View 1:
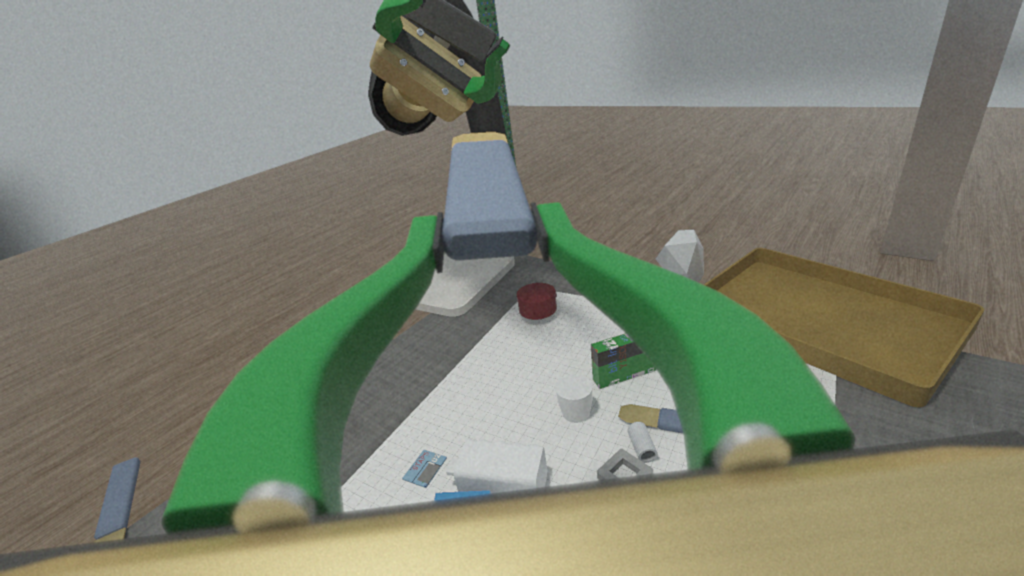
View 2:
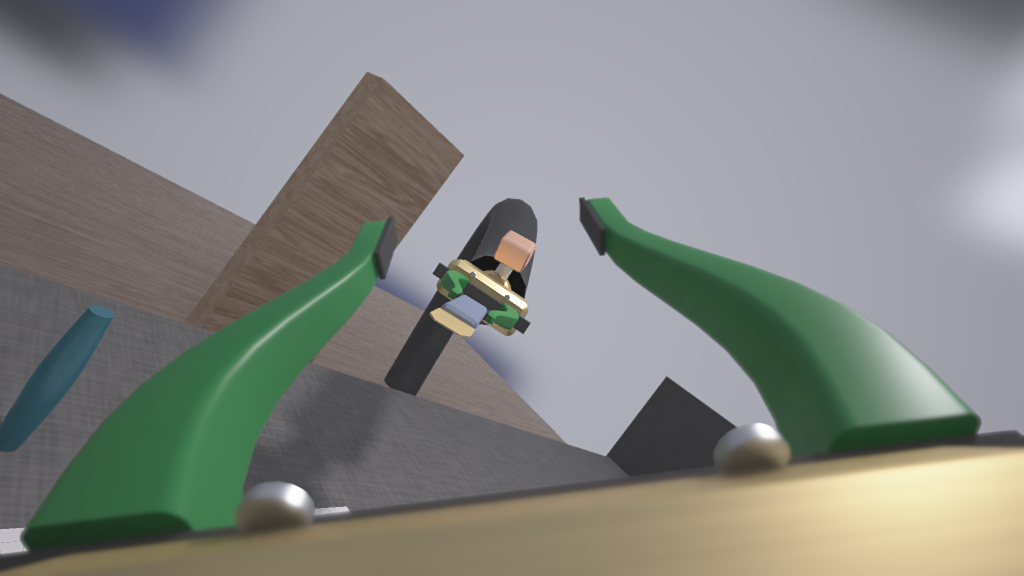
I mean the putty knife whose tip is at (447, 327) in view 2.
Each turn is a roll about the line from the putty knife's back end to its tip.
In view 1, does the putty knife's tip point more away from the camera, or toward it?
away
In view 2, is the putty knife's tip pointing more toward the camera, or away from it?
toward
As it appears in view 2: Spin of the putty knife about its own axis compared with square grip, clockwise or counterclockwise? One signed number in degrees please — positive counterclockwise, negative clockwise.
2
